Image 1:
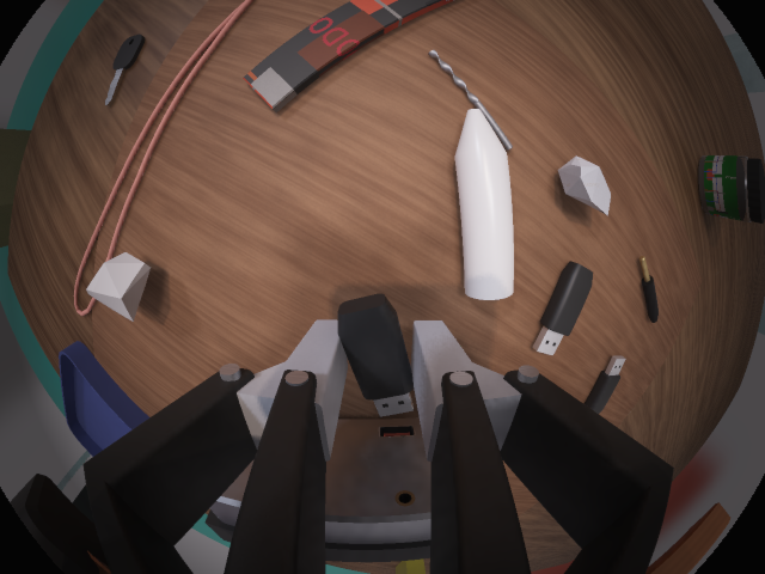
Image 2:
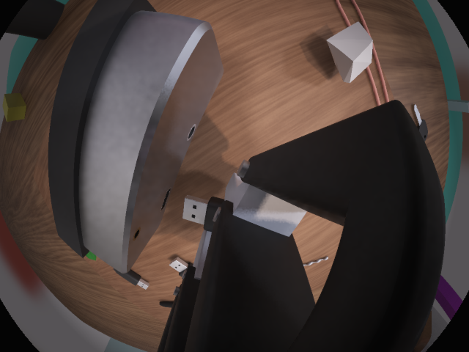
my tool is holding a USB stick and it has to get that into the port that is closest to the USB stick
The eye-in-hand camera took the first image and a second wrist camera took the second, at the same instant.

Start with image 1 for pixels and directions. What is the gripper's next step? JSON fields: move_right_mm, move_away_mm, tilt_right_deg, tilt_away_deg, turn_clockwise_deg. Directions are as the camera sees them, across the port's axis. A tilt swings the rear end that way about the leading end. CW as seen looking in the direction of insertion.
{"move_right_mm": 0.6, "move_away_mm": -1.1, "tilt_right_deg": 14, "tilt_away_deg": 8, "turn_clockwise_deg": -2}
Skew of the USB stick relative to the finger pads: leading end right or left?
Right
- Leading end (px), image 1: (396, 409)
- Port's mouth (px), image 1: (396, 431)
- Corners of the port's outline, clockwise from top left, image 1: (379, 427), (412, 425), (414, 435), (380, 436)
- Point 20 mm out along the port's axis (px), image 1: (399, 391)
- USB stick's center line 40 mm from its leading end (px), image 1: (365, 314)
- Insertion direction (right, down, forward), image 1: [-0.01, 0.97, 0.25]
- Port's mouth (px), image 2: (165, 199)
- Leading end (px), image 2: (184, 206)
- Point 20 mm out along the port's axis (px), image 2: (201, 216)
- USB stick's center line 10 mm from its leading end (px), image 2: (203, 212)
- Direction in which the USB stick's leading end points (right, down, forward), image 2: [-0.97, -0.22, 0.06]
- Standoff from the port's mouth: 10.4 mm
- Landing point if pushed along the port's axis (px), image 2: (166, 197)
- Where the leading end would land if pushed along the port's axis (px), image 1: (395, 429)
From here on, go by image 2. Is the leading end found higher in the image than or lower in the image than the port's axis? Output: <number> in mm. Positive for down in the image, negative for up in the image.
-1.1
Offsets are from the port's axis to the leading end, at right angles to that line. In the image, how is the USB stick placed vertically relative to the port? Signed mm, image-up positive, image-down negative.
+1.1 mm
